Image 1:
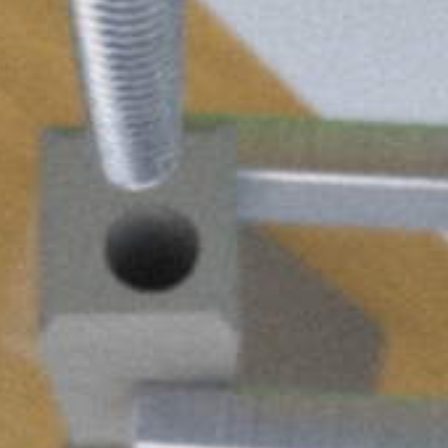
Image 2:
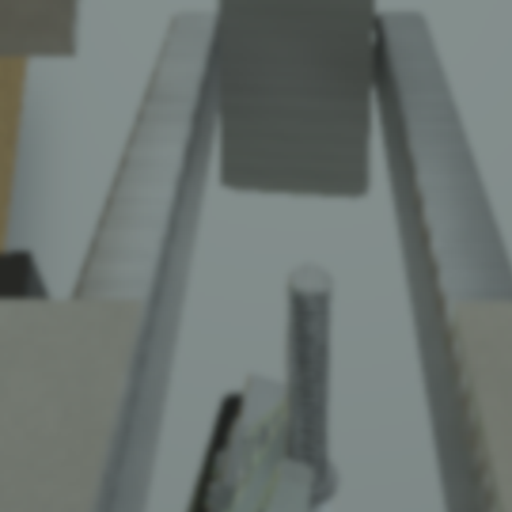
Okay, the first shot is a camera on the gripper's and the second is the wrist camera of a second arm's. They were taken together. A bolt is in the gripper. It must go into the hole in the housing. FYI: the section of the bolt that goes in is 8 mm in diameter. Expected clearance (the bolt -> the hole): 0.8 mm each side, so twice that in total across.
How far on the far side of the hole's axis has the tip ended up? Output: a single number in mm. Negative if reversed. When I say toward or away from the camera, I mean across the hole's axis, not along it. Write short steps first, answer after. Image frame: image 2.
Image 2: tip at (309, 276), hole at (315, 174)
Image 1: tip at (135, 148), hole at (151, 247)
Let g be the gap along the axis, d the offset away from image 2's camera, and s the offset to the right in image 2
s ≈ -0.8 mm
In image 2 it looks 17.3 mm out along the axis: 0.86 g - 0.51 d = 17.3
In image 1 it looks -1.0 mm across the axis (right is positive): -0.99 d - 0.11 s = -1.0
Solving: g = 20.8 mm, d = 1.1 mm
So: +1.1
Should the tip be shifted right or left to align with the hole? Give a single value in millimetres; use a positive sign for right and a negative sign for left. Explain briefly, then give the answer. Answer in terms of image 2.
Tip at (309, 276), hole at (315, 174)
Gap along the axis ≈ 20.8 mm
Pushed straight in, it lands at (310, 171)
Its miss has a component of 4.6 px left
Scale that way ≈ 5.93 px/mm
Offset = 4.6 / 5.93 = 0.8 mm
So: +0.8
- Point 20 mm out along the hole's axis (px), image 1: (147, 161)
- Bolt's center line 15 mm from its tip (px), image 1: (129, 57)
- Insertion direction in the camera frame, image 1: [0.02, 0.24, 0.97]
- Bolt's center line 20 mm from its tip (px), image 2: (307, 372)
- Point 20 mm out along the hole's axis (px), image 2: (313, 277)
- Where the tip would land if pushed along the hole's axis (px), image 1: (141, 239)
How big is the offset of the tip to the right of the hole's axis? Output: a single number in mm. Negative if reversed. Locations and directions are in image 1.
-1.0
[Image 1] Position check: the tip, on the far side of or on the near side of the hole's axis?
Far side
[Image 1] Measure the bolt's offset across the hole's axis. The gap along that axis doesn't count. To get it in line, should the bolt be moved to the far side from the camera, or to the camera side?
To the camera side, 0.9 mm.
